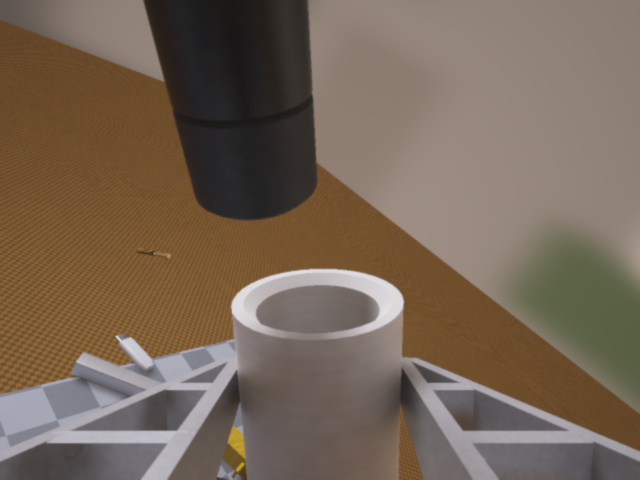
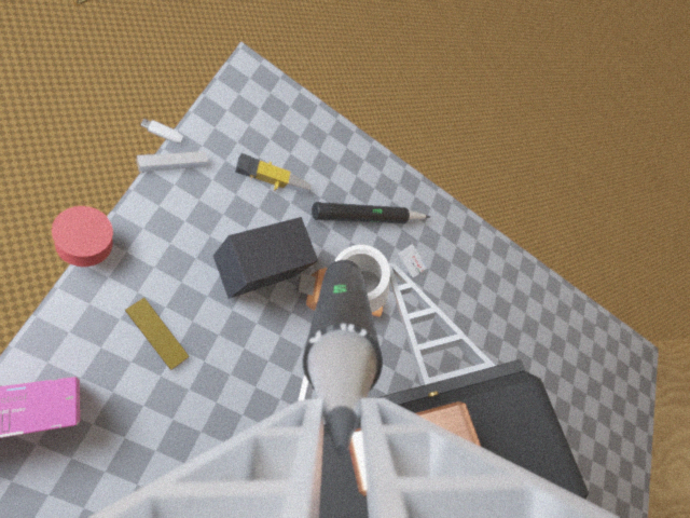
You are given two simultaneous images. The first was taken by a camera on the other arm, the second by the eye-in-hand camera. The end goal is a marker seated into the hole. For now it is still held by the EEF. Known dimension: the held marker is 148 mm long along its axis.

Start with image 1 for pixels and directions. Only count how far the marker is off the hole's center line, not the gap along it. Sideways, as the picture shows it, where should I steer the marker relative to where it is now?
Further right
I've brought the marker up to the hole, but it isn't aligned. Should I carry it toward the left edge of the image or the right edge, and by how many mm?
The right edge, 9.0 mm
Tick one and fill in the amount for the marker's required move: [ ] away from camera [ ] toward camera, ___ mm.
Away from camera, 4.4 mm
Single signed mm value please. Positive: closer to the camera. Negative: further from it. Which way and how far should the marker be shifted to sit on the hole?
-4.4
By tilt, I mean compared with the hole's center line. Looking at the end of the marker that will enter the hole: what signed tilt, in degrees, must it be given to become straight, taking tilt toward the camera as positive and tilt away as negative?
22°
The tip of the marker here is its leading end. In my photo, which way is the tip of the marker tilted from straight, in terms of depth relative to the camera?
Away from the camera
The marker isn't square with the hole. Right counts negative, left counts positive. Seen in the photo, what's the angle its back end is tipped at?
3°
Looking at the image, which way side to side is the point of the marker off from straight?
Right
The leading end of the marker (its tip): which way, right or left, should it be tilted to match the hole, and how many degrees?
Left, 3°
